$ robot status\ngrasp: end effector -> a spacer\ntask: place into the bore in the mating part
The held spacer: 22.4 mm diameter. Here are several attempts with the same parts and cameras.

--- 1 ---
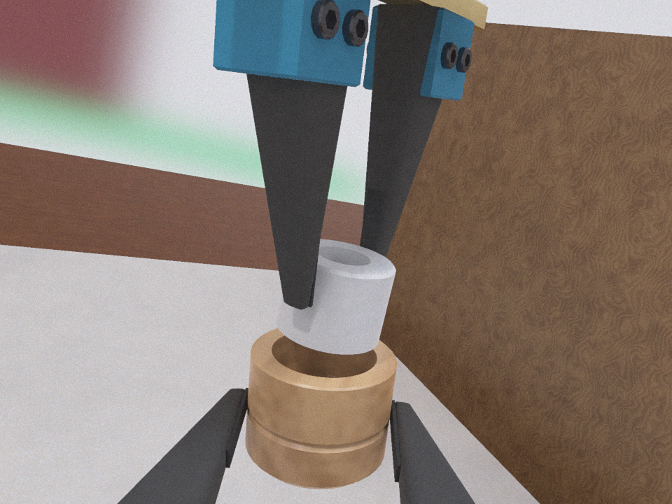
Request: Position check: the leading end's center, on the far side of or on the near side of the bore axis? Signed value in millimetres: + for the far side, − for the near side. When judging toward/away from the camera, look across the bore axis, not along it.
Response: 0.1

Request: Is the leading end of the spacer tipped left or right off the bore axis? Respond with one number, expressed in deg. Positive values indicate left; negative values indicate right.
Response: 6

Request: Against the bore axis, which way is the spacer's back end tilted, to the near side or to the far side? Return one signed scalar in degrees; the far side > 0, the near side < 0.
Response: -1

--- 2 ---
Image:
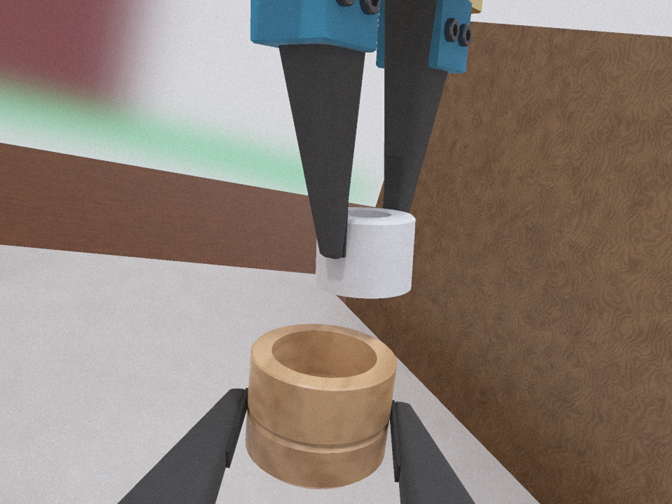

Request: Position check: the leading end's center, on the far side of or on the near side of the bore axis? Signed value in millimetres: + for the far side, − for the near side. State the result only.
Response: 14.1

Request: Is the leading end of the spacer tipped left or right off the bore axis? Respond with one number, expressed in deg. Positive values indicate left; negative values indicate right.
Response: -4

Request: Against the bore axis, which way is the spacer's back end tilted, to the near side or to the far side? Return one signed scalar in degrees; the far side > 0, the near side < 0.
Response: 3
